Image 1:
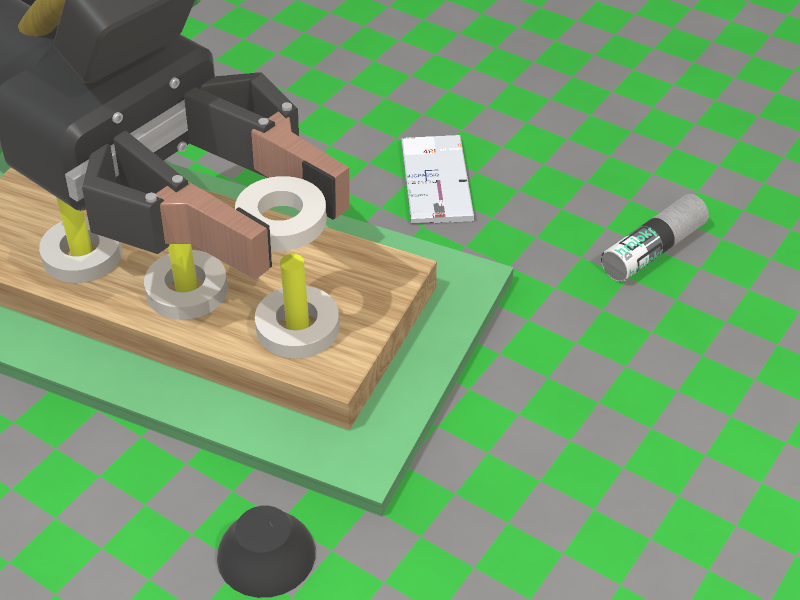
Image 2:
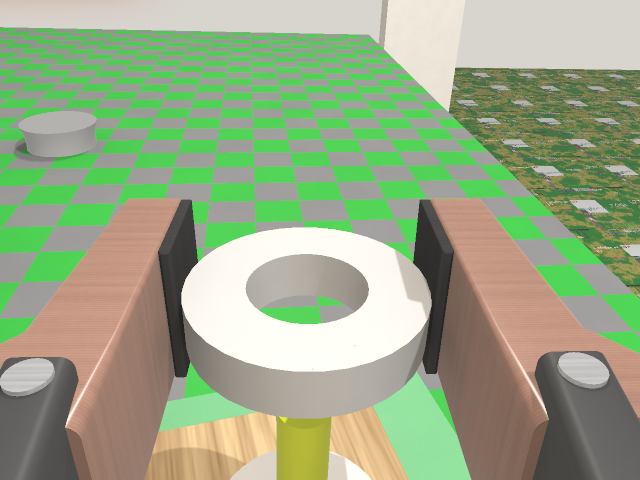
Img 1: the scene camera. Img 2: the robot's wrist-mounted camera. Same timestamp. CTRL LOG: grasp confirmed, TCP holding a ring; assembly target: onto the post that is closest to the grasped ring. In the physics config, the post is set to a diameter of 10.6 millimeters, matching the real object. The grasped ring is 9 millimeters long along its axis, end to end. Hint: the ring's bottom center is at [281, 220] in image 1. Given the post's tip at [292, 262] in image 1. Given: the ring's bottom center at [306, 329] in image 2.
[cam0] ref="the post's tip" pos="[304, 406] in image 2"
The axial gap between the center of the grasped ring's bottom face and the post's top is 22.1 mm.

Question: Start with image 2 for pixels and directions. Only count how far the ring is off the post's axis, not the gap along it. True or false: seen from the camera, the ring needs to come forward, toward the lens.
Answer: False
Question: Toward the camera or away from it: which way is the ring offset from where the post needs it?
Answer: Toward
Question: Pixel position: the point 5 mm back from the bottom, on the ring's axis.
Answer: [307, 304]
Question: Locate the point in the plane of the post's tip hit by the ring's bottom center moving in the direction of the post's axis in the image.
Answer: [303, 424]
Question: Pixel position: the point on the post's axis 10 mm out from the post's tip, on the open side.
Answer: [305, 366]
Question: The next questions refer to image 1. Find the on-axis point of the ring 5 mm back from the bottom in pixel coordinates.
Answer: [280, 211]
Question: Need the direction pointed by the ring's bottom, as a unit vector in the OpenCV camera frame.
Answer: [0.00, 0.70, 0.71]
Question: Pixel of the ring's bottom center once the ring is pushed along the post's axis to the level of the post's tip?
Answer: [285, 257]
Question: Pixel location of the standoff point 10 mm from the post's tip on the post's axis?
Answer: [290, 245]
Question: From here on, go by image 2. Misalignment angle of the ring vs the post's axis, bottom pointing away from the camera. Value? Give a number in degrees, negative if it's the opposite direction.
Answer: 0
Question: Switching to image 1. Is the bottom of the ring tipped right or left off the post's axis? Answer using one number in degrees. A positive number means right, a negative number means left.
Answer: 0
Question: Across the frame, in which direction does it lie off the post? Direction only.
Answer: left
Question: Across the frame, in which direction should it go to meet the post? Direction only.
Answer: right
